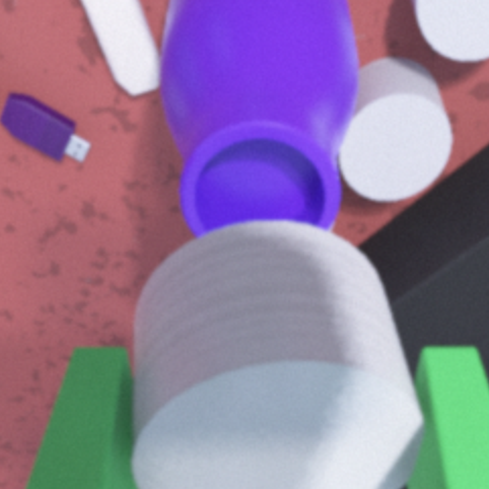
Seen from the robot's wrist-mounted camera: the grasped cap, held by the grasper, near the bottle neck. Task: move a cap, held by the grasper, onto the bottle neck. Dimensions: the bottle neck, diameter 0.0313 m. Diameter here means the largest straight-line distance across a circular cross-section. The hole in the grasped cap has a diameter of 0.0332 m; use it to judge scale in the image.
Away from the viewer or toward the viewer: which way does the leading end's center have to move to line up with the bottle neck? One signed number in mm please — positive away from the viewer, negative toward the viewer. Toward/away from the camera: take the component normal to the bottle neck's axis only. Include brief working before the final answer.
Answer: Leading end at (260, 328), bottle neck at (260, 201)
Gap along the axis ≈ 43.2 mm
Pushed straight on, it lands at (259, 170)
Its miss has a component of 31.5 px toward the viewer
Scale that way ≈ 4.79 px/mm
Offset = 31.5 / 4.79 = 6.6 mm
=> +6.6
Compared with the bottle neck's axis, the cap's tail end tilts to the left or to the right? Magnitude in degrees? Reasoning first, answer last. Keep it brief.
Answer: Leading end at (260, 328)
20 mm back along its center line: (275, 431)
If it were straight, that would be at (261, 431)
The difference has a component of 13.7 px to the right
At about 7.45 px/mm, that's 13.7 / 7.45 = 1.8 mm
Its tail end leans asin(1.8 / 20) = 5° that way, so its leading end points to the left
=> 5 deg right
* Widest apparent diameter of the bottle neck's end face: 153 px
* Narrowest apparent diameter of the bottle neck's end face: 138 px
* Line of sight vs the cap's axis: 43 deg
